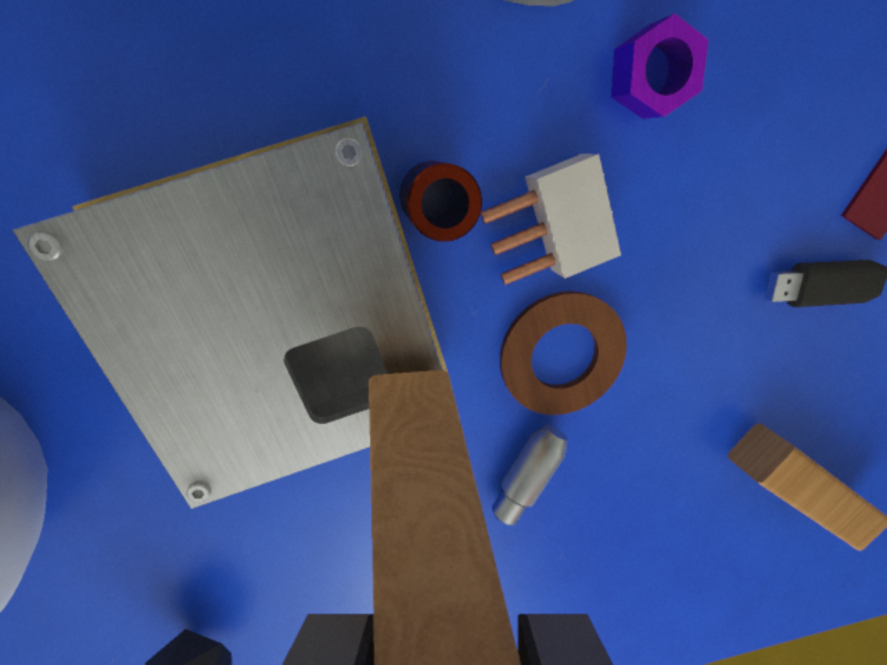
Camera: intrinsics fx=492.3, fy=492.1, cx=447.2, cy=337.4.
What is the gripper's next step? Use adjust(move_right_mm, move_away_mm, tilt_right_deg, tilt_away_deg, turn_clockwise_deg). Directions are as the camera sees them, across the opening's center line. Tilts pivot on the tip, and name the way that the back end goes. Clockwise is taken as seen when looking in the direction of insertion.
adjust(-19.3, -8.3, 2, -11, -15)
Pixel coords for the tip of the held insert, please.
[410, 403]
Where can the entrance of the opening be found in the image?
[340, 376]
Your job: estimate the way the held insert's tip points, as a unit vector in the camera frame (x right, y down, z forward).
[-0.15, -0.54, 0.83]
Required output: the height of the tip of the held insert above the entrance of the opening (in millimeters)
5
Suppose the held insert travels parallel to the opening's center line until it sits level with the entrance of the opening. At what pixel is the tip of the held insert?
[408, 395]
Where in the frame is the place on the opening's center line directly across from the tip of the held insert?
[339, 385]
